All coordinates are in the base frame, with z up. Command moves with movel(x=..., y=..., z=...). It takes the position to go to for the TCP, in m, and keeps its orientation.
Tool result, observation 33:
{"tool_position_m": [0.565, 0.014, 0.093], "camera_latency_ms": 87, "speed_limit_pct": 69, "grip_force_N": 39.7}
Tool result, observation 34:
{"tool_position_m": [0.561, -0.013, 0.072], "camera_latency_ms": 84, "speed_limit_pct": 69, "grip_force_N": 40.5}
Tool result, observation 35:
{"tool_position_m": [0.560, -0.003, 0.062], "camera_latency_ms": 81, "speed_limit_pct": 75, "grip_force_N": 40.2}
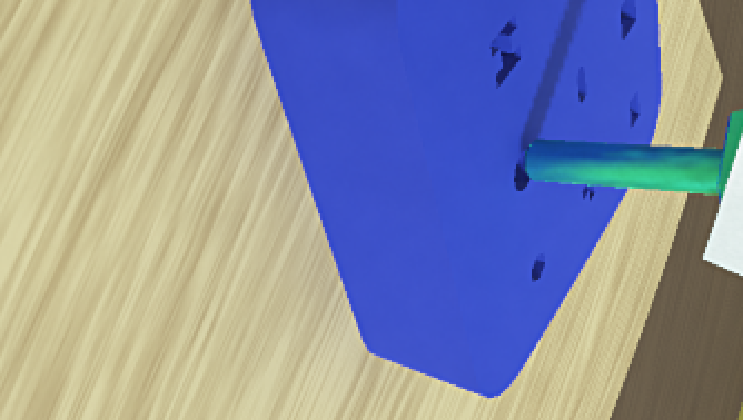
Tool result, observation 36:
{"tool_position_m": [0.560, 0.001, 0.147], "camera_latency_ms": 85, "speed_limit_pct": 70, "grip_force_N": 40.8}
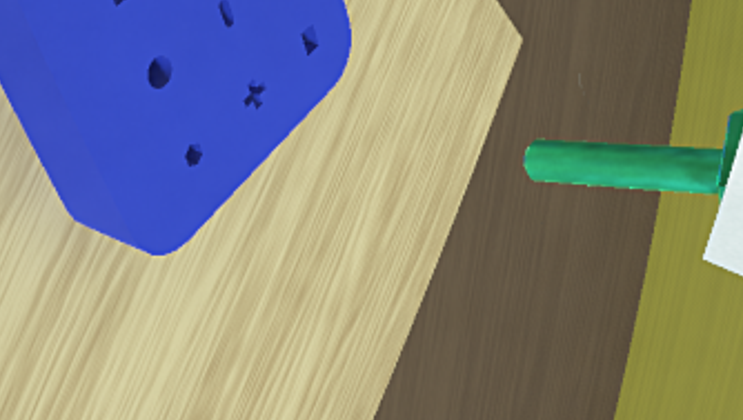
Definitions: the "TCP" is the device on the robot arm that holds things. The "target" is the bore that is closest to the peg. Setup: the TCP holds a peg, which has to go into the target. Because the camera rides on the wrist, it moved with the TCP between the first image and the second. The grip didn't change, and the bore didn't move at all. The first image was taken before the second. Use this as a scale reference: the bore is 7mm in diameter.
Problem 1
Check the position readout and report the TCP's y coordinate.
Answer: 0.001

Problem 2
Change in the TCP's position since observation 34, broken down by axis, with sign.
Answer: [-0.001, 0.014, 0.075]

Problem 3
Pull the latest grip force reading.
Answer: 40.8 N
